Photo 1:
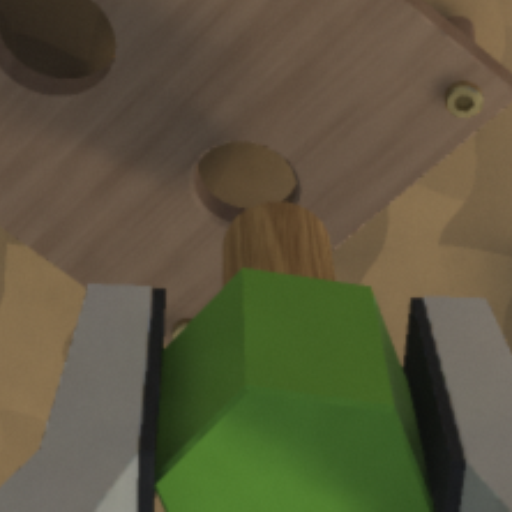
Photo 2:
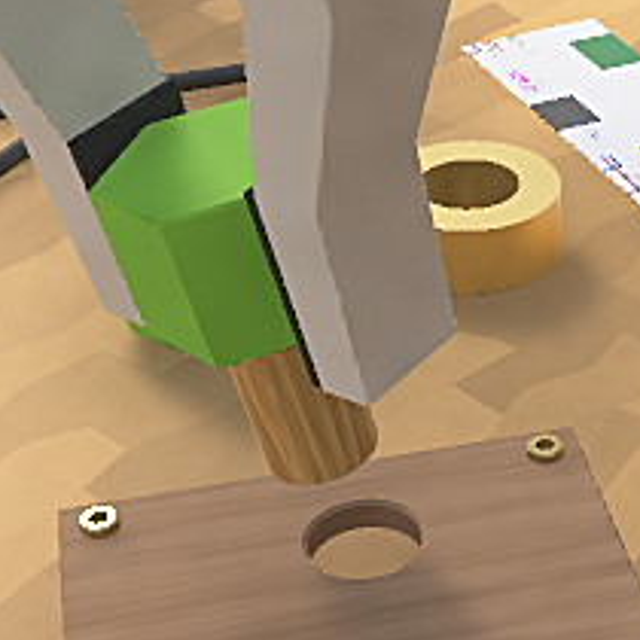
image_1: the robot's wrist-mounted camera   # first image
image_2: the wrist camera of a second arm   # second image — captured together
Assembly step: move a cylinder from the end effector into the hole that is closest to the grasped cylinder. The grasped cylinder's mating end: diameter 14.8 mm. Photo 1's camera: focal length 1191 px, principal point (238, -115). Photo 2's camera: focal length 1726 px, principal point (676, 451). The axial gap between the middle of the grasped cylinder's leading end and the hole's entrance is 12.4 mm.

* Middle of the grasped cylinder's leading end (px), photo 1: (276, 248)
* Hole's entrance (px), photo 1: (244, 187)
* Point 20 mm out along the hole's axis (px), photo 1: (226, 283)
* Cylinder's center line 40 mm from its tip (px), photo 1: (293, 470)
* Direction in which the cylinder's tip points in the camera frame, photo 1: [-0.01, -0.29, 0.96]
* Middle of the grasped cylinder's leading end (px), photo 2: (323, 448)
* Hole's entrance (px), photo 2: (364, 537)
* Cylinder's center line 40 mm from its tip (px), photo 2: (226, 185)
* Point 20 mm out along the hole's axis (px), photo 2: (351, 418)
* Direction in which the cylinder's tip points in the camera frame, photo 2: [0.15, 0.76, 0.63]
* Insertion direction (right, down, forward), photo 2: [-0.03, 0.79, 0.61]
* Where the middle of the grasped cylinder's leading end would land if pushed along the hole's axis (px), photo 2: (332, 521)
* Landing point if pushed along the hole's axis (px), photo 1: (284, 191)

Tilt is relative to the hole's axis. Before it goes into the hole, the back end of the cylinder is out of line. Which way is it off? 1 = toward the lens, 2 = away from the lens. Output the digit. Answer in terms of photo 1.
1

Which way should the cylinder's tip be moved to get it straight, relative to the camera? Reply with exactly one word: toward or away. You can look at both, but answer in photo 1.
toward

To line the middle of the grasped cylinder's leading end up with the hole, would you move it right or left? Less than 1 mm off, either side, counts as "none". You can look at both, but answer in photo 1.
Left

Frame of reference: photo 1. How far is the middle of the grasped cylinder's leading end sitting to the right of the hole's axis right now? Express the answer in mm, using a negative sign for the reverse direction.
+5.9

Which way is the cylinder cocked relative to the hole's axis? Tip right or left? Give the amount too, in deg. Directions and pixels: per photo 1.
Left, 7°

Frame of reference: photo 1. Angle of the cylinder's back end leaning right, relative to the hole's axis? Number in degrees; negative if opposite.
+7

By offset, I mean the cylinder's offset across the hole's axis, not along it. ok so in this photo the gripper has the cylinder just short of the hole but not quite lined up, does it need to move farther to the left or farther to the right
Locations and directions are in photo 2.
farther to the right

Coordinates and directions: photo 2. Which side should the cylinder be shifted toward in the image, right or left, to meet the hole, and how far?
Right, 4.0 mm
